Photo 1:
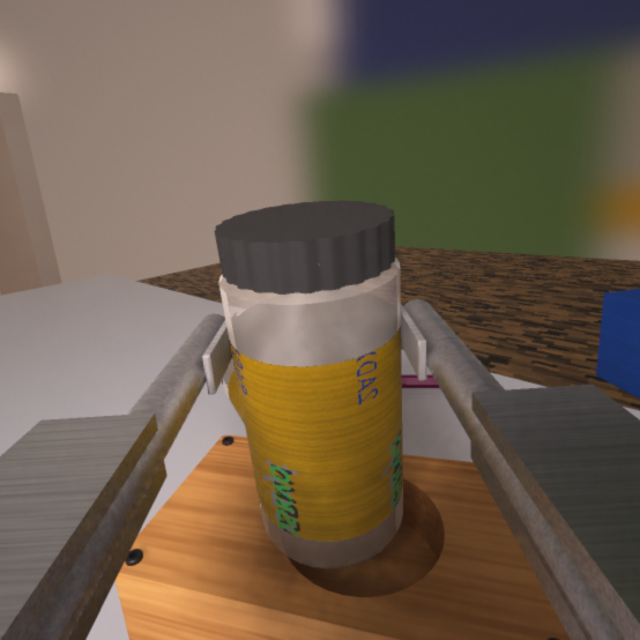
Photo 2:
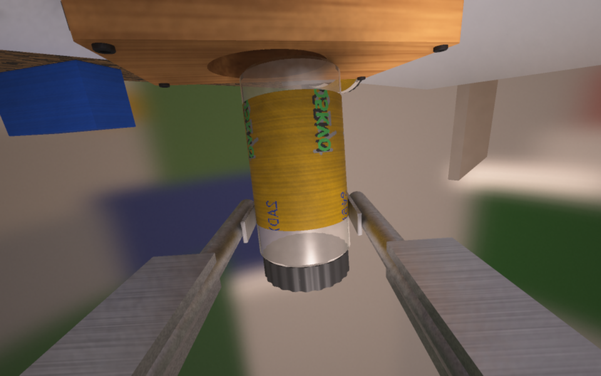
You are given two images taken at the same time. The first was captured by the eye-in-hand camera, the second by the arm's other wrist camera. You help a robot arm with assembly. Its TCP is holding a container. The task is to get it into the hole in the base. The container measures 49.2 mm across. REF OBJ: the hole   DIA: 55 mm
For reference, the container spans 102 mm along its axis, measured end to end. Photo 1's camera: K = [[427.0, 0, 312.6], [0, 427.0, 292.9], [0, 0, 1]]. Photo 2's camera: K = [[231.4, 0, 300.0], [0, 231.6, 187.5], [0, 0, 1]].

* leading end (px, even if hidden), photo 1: (332, 504)
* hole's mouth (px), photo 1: (360, 521)
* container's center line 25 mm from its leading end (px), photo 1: (326, 448)
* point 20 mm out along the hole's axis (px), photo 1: (357, 471)
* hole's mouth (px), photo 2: (268, 67)
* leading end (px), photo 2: (289, 74)
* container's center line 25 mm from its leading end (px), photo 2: (294, 126)
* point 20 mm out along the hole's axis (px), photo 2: (273, 111)
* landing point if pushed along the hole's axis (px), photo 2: (289, 67)
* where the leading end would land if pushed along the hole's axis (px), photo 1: (332, 511)
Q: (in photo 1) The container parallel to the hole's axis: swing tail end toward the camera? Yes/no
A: no
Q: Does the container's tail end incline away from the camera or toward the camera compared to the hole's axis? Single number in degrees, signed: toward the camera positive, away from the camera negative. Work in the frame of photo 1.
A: 7
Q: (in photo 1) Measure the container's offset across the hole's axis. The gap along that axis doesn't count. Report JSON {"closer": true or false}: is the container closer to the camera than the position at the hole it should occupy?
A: {"closer": false}
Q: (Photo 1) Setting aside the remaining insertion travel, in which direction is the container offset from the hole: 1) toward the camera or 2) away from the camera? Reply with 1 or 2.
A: 2
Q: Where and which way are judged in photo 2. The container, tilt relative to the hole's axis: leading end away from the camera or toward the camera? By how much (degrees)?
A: away, 7°
